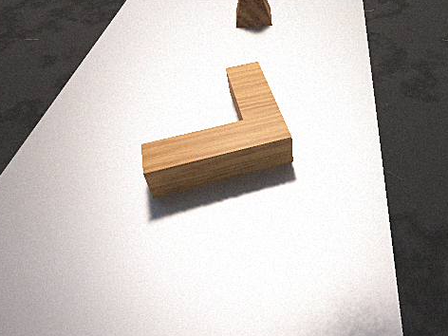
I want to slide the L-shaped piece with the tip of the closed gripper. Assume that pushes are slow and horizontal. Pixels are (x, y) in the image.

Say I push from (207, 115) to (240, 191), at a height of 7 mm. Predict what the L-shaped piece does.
It slides, and turns counterclockwise by about 25° (seen from above).

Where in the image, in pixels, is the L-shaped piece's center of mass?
(233, 130)

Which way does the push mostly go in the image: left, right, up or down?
down
